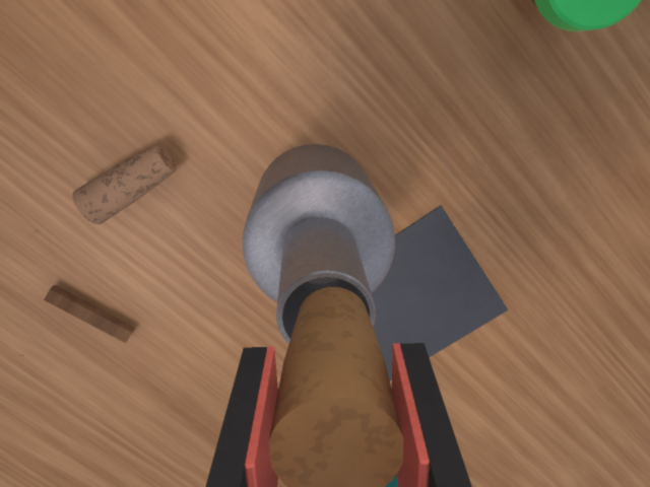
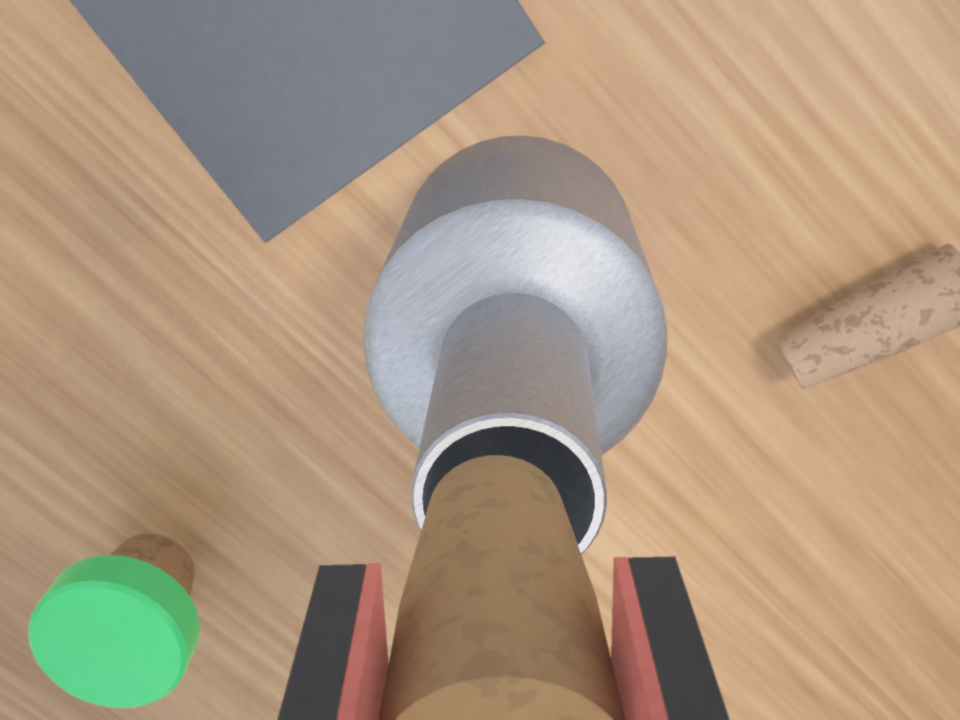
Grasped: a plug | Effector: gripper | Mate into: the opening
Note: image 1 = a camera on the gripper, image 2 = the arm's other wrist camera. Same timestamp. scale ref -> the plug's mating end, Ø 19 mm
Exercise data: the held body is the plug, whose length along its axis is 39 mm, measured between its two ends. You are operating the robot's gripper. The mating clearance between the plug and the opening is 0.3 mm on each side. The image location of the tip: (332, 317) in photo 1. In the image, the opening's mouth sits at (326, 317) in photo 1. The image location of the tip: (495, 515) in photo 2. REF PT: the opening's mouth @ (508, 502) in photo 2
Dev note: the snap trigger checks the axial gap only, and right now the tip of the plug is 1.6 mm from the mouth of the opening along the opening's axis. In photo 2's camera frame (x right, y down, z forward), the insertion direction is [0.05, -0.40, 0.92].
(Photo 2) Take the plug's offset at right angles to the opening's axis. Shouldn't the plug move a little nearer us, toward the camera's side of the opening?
Yes
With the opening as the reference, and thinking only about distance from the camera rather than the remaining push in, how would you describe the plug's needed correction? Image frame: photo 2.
Closer to the camera
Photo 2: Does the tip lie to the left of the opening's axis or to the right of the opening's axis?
left
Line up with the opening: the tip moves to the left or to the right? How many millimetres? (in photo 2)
right, 1 mm
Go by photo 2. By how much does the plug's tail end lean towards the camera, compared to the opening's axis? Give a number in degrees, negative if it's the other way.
2
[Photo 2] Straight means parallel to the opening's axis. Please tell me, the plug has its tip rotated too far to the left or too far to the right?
Too far to the left.
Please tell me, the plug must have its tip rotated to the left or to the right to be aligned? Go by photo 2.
To the right.
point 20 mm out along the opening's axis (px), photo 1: (331, 369)
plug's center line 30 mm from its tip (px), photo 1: (335, 412)
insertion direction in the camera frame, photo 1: [-0.05, -0.35, 0.94]
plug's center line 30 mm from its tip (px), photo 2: (501, 704)
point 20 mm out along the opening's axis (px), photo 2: (504, 616)
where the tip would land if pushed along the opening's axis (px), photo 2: (496, 507)
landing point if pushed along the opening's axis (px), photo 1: (332, 314)
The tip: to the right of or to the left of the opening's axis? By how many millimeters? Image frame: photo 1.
right, 1 mm
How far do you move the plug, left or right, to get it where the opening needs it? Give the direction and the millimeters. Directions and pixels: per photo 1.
1 mm left
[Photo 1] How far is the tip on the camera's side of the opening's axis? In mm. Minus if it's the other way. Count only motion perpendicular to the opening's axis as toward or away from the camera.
1
